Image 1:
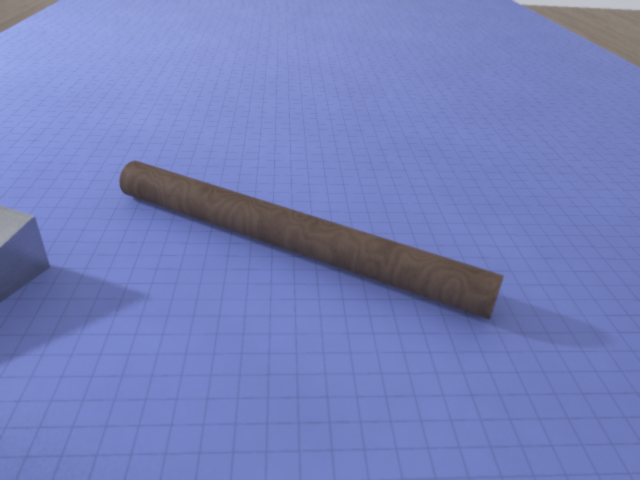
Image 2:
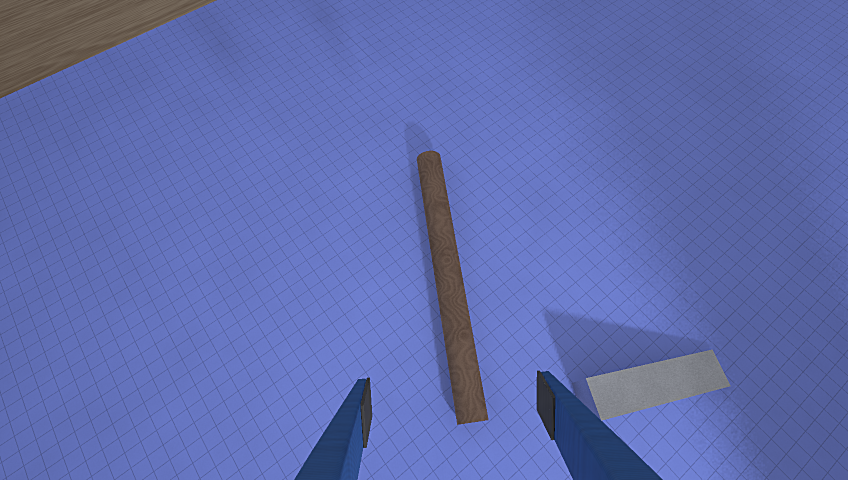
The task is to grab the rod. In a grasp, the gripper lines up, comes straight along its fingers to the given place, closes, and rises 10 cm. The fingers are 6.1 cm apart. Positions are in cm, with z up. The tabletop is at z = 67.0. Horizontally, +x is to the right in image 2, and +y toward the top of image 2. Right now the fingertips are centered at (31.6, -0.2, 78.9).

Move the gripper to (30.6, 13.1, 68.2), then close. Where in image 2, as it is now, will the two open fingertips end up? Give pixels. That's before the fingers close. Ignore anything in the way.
(385, 215) and (468, 212)

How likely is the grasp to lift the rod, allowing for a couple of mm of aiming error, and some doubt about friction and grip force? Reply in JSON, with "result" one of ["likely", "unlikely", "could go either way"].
{"result": "likely"}
